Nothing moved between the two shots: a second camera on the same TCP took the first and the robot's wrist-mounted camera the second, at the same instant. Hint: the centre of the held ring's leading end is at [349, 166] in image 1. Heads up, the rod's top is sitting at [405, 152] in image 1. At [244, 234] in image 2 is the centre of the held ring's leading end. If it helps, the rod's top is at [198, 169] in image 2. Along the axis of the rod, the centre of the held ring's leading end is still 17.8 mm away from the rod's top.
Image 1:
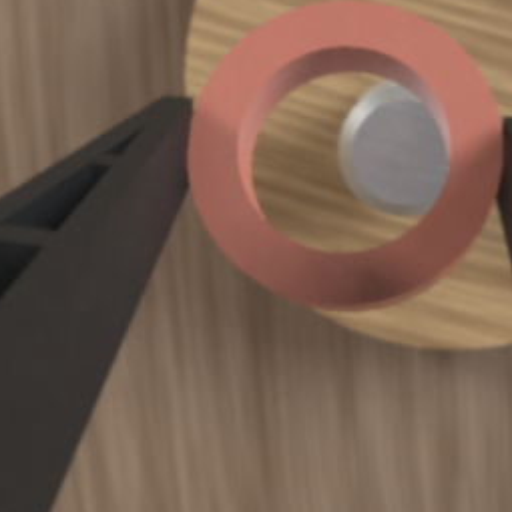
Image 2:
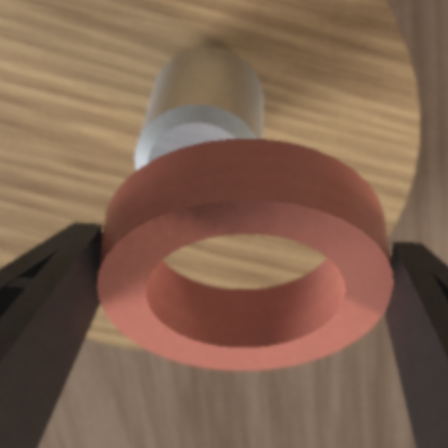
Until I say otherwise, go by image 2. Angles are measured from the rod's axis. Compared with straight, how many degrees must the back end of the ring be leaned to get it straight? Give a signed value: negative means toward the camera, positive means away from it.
-20.1°

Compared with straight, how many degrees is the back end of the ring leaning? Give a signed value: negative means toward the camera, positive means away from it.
+20.1°
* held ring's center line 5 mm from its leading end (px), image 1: [346, 156]
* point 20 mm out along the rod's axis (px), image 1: [406, 171]
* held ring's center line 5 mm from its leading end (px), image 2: [245, 265]
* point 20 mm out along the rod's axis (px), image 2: [188, 241]
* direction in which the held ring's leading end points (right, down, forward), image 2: [-0.02, -0.68, 0.74]
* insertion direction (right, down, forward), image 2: [0.01, -0.38, 0.93]
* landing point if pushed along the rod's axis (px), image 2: [246, 171]
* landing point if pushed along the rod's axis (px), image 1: [354, 150]
